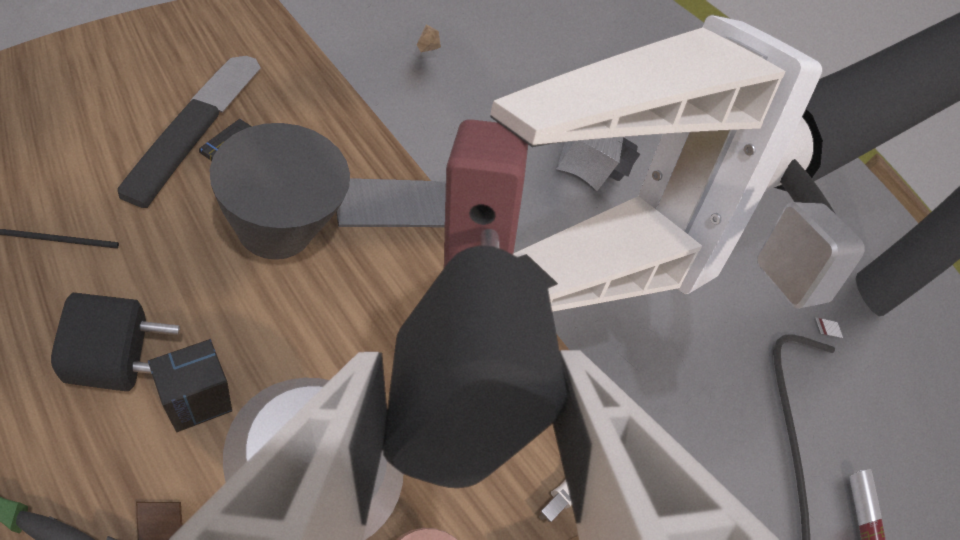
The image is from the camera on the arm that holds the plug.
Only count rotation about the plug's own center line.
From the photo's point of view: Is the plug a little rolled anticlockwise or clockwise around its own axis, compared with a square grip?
Clockwise
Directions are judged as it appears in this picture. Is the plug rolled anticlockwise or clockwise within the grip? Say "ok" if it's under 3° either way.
Clockwise
